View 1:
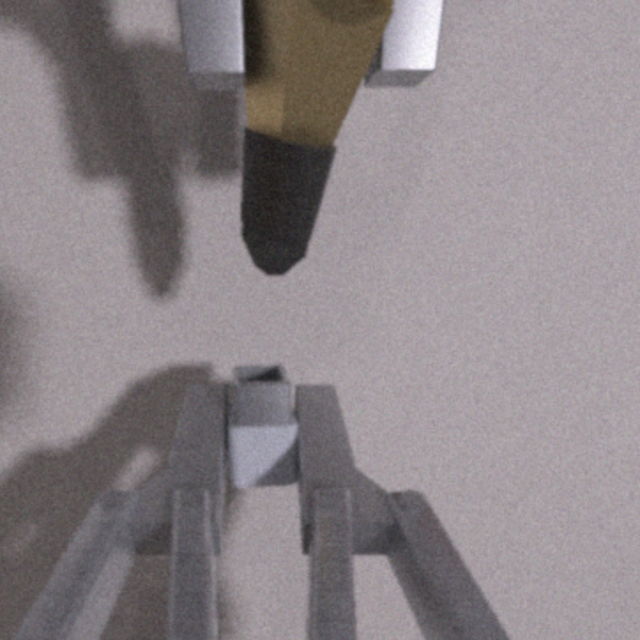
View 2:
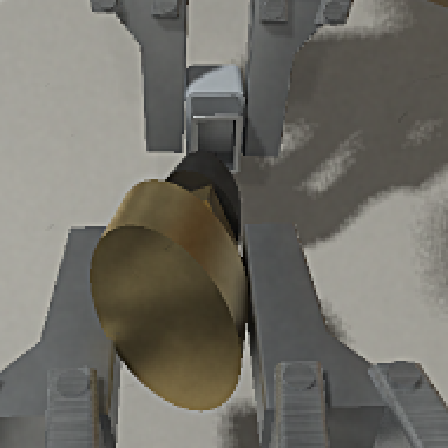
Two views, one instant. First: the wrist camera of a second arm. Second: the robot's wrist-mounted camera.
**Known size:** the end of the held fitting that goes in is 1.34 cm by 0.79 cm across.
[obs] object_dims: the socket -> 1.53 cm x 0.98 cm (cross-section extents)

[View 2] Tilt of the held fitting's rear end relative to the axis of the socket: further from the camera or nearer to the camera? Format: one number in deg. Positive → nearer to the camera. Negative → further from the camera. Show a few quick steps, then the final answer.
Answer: Tip at [213, 176]
50 mm back along its center line: [179, 284]
If it were straight, that would be at [225, 344]
The difference has a component of 52.9 px nearer to the camera
At about 3.98 px/mm, that's 52.9 / 3.98 = 13.3 mm
Its rear end leans asin(13.3 / 50) = 15° that way, so its tip points further from the camera
Answer: 15

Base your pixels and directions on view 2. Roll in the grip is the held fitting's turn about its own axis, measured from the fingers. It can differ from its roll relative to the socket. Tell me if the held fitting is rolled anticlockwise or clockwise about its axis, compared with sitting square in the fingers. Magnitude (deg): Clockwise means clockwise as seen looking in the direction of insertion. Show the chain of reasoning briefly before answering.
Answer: Across its tip, its midline runs from [205, 179] to [220, 173]
Square in the fingers, that would run from [205, 176] to [220, 176]
So it's rolled about 23° anticlockwise
Answer: 23° anticlockwise

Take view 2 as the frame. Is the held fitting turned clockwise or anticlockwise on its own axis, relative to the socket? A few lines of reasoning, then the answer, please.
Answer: Across its tip, its midline runs from [205, 179] to [220, 173]
Matched to the socket, that would run from [205, 175] to [220, 176]
So it's rolled about 24° anticlockwise
Answer: Anticlockwise

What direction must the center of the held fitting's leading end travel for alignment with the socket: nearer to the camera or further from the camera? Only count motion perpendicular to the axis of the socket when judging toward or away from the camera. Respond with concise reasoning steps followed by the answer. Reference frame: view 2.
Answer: View 2: tip at [213, 176], socket at [216, 146]
View 1: tip at [268, 270], socket at [259, 373]
Let g be the gap along the axis, d the offset away from view 2's camera, and s the offset to the right in view 2
s ≈ -1.4 mm
In view 2 it looks 6.7 mm out along the axis: 0.56 g + 0.83 d + 0.01 s = 6.7
In view 1 it looks 20.9 mm out along the axis: 0.97 g + 0.24 d - 0.03 s = 20.9
Solving: g = 23.4 mm, d = -7.7 mm
Answer: Further

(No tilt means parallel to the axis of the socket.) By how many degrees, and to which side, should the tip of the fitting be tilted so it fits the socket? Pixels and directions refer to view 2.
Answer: 8° to the left

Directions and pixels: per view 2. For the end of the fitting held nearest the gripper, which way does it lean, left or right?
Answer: left
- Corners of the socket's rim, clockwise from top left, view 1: [238, 366], [278, 365], [283, 381], [239, 382]
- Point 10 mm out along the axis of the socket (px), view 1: [258, 330]
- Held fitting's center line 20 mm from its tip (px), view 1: [285, 163]
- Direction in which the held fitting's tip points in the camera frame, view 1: [-0.15, 0.82, 0.55]
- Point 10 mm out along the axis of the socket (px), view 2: [218, 168]
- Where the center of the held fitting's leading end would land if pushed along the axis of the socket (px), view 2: [208, 121]
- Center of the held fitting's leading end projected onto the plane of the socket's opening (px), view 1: [270, 381]
